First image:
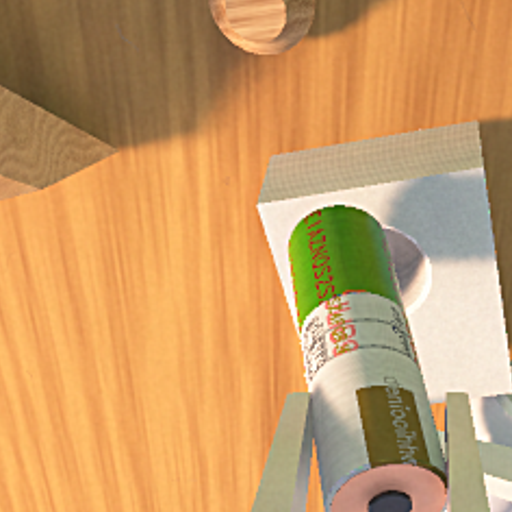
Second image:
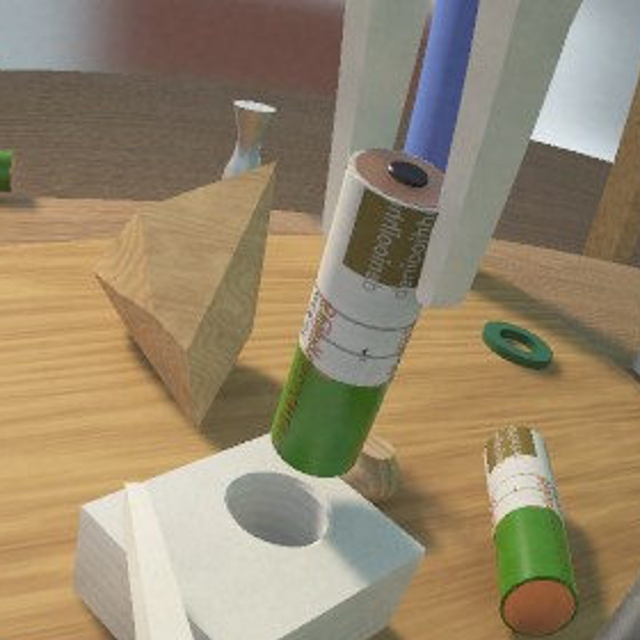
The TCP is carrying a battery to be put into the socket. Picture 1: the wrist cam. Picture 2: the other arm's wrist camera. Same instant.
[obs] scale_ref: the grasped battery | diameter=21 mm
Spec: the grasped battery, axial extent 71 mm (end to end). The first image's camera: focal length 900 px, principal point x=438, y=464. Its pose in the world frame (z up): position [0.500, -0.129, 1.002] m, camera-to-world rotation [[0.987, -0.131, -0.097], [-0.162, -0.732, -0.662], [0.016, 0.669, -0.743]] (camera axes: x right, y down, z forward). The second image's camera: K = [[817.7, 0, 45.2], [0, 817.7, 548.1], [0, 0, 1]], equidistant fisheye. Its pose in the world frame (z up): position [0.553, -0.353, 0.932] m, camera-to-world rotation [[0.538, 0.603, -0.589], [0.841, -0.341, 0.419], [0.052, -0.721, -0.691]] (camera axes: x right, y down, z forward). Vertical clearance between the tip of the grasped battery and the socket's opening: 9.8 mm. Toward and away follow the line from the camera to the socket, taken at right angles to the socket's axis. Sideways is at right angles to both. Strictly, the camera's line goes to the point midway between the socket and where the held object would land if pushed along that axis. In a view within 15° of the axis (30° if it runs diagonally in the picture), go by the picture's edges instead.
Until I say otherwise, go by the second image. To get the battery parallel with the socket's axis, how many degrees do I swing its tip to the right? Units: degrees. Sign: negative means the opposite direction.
3

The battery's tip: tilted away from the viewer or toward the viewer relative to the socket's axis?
Away

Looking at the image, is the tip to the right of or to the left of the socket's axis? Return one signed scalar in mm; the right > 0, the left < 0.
3.1

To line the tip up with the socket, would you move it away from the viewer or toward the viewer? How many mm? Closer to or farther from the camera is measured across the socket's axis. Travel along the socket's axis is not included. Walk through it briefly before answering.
The second image: tip at x=314, y=443, socket at x=280, y=507
The first image: tip at x=337, y=247, socket at x=376, y=276
Let g be the gap along the axis, d the offset away from the second image's camera, and s the offset to the right in the second image
s ≈ 3.1 mm
In the second image it looks 16.4 mm out along the axis: 0.79 g + 0.61 d - 0.01 s = 16.4
In the first image it looks -5.2 mm out along the axis: 0.51 g - 0.57 d - 0.65 s = -5.2
Solving: g = 9.7 mm, d = 14.3 mm
Answer: Toward, 14.3 mm
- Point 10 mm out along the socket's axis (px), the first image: x=374, y=299
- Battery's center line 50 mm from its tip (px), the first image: x=371, y=415
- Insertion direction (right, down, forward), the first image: [-0.02, -0.67, 0.74]
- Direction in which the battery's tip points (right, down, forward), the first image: [-0.19, -0.74, 0.64]
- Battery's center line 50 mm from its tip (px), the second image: x=378, y=267
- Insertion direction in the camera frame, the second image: [-0.05, 0.72, 0.69]
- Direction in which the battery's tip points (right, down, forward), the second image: [-0.01, 0.56, 0.83]
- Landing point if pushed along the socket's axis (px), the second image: x=304, y=476
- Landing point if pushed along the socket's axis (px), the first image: x=340, y=225
